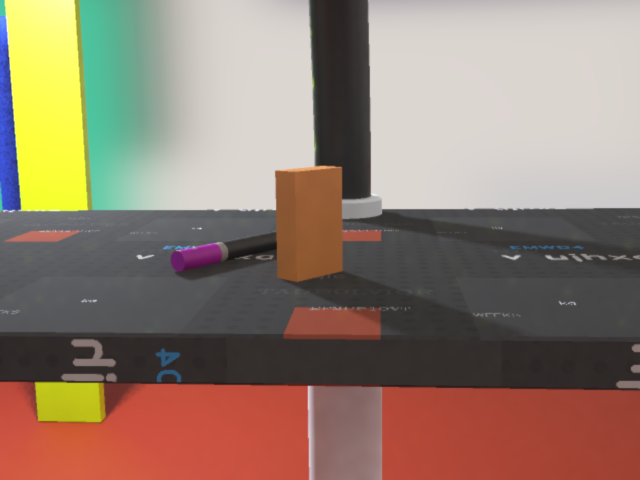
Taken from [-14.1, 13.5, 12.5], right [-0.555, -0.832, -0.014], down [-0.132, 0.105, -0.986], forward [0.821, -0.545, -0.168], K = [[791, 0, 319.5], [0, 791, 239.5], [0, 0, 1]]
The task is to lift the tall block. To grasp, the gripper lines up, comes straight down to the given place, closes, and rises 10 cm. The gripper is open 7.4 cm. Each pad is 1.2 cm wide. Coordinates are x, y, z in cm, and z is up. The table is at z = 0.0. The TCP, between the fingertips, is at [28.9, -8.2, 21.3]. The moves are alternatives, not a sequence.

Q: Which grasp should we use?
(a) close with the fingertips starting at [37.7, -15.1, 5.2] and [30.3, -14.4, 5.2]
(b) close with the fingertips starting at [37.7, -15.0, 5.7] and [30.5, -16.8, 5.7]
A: (b)
